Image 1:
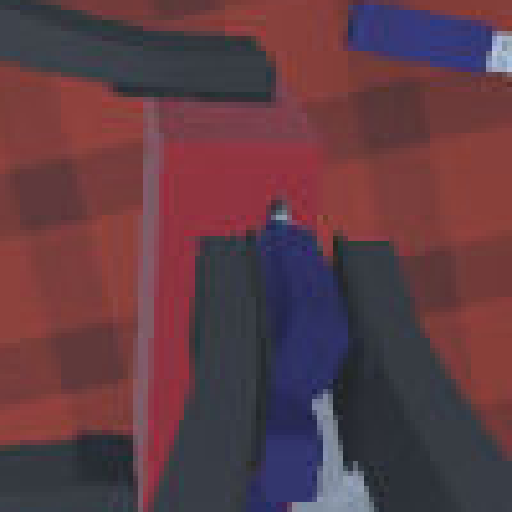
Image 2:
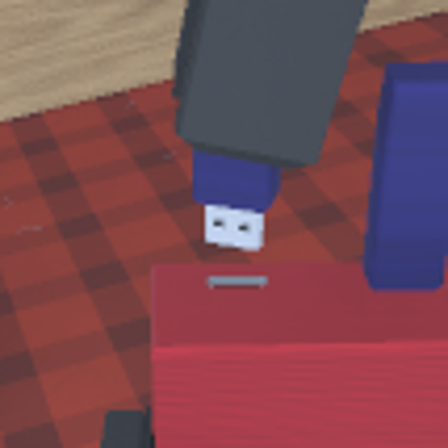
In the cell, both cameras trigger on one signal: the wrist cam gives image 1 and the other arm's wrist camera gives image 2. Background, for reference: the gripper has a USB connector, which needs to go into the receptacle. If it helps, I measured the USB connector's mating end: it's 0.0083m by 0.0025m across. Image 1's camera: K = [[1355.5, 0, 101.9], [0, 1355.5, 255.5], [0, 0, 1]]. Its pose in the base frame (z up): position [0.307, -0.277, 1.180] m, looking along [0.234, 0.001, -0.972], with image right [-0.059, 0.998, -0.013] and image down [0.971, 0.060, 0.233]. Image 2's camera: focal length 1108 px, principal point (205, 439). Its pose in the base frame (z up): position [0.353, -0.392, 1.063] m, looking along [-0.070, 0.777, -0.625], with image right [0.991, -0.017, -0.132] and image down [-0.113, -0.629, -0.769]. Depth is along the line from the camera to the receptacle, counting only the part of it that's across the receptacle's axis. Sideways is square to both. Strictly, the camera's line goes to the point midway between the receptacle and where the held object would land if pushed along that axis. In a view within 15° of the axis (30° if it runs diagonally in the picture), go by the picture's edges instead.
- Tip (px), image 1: (271, 237)
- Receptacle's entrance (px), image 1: (277, 227)
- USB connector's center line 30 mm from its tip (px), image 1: (300, 330)
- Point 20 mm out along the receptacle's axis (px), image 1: (297, 277)
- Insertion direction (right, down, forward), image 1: [-0.01, -0.37, 0.93]
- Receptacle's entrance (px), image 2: (237, 281)
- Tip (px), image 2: (232, 243)
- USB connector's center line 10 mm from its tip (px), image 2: (237, 176)
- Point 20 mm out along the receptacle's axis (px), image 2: (240, 151)
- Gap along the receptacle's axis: 7 mm
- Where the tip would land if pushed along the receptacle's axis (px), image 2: (231, 287)
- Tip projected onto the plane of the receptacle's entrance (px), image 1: (265, 220)
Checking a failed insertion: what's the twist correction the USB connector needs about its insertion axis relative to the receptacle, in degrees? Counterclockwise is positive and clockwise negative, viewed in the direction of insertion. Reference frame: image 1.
19°
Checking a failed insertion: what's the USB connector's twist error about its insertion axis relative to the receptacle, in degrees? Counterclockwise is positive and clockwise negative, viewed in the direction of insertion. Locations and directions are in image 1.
-19°
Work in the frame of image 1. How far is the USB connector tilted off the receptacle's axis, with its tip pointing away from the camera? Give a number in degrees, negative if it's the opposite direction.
-2
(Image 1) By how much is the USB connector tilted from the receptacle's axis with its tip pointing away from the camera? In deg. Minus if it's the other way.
-2
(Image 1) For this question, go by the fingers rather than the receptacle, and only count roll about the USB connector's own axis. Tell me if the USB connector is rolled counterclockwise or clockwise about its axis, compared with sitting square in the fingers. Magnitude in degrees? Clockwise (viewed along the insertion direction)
Clockwise, 19°
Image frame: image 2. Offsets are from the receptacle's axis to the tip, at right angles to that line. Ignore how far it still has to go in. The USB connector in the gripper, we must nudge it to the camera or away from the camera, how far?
Away from the camera, 2 mm.
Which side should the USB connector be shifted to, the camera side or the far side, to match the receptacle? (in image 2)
The far side, 2 mm.
